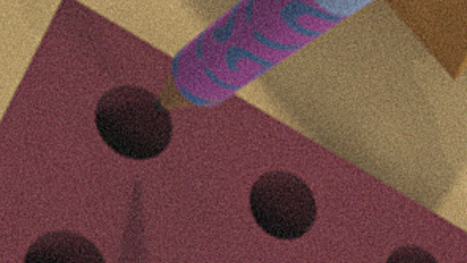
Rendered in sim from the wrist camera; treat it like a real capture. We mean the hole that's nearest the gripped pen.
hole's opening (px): (134, 122)
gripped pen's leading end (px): (157, 108)
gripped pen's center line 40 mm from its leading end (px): (263, 29)
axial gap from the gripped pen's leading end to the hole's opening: 7.1 mm
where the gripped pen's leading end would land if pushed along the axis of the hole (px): (147, 121)
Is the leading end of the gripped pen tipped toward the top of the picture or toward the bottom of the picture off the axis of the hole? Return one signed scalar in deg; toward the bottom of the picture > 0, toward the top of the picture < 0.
-1.2
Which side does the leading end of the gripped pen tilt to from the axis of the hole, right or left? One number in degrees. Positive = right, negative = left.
-9.2
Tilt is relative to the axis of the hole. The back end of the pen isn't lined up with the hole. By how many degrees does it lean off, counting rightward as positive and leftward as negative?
+9.2°
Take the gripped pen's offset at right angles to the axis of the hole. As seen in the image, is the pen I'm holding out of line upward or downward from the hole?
upward
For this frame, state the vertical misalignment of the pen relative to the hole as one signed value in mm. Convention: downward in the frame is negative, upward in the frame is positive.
+0.7 mm
